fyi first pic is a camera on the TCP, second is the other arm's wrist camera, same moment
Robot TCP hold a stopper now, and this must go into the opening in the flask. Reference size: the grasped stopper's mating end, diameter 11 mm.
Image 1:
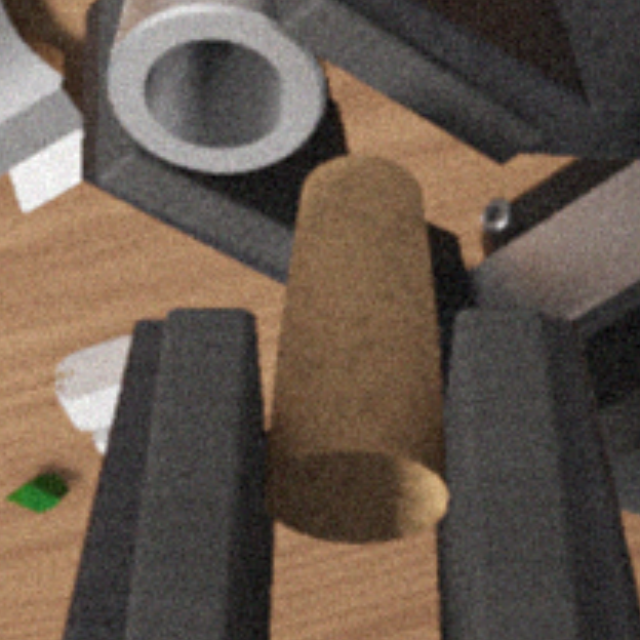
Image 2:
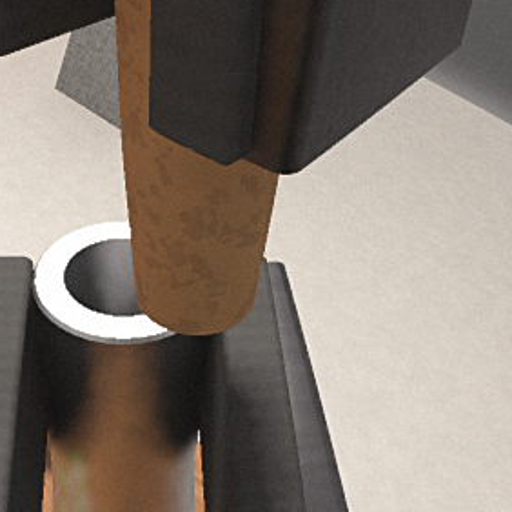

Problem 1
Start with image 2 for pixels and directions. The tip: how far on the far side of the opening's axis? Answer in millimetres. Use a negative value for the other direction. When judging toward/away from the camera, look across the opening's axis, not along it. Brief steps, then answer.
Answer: Image 2: tip at [195, 293], opening at [123, 274]
Image 1: tip at [362, 198], opening at [215, 96]
Let g be the gap along the axis, d the offset away from image 2's camera, and s the offset to the right in image 2
s ≈ 6.2 mm
In image 2 it looks -1.5 mm out along the axis: 0.75 g + 0.66 d - 0.04 s = -1.5
In image 1 it looks 6.3 mm out along the axis: 0.66 g - 0.47 d - 0.59 s = 6.3
Solving: g = 7.6 mm, d = -10.5 mm
Answer: -10.5
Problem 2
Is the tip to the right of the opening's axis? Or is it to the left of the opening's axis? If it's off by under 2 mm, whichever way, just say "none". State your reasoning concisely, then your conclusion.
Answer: Tip at [195, 293], opening at [123, 274]
Gap along the axis ≈ 7.7 mm
Pushed straight in, it lands at [189, 358]
Its miss has a component of 69.3 px to the right
Scale that way ≈ 11.12 px/mm
Offset = 69.3 / 11.12 = 6.2 mm
Answer: Right
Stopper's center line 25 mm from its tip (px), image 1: [355, 476]
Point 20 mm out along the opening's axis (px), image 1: [190, 286]
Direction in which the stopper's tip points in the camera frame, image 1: [0.03, -0.62, 0.78]
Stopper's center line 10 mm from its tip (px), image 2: [200, 187]
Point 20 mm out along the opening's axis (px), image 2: [123, 88]
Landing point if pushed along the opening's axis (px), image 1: [361, 131]
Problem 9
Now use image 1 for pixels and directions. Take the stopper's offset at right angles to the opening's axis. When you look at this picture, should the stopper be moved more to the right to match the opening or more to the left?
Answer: left
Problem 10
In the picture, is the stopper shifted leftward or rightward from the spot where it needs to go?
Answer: It's shifted rightward.
